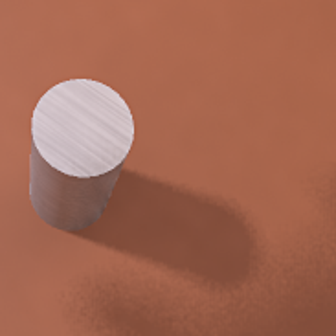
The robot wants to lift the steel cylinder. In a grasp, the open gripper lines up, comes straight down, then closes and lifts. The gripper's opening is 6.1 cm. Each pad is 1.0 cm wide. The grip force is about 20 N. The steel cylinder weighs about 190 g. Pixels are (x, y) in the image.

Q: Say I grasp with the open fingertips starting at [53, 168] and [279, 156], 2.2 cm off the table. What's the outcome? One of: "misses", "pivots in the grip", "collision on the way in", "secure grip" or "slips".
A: collision on the way in
